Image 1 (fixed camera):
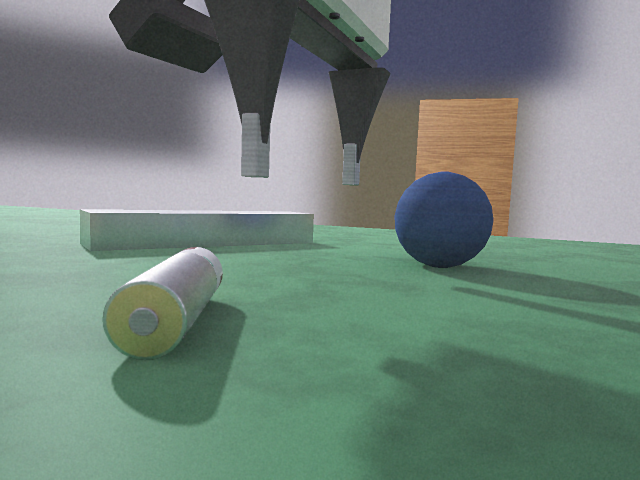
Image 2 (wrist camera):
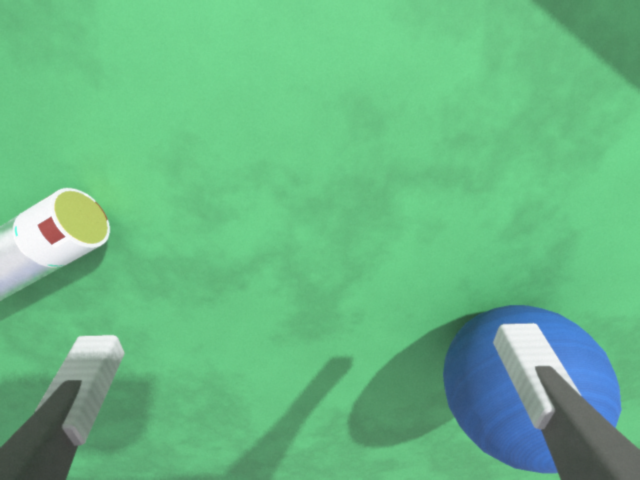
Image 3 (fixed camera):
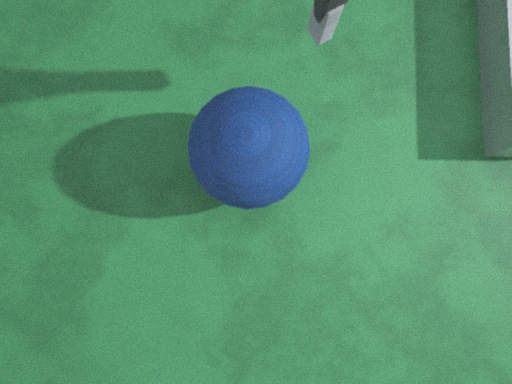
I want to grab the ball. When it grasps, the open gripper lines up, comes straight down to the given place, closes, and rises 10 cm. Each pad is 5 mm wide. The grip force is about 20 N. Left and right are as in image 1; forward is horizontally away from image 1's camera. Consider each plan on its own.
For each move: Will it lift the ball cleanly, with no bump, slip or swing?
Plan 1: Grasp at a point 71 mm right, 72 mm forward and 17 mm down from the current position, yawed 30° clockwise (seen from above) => No
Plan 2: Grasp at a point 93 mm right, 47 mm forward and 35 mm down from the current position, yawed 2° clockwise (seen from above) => Yes
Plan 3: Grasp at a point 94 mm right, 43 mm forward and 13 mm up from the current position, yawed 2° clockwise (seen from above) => No
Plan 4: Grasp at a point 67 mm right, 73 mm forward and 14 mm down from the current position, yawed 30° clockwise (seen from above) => No
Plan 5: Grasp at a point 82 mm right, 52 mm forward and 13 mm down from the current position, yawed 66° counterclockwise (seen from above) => Yes
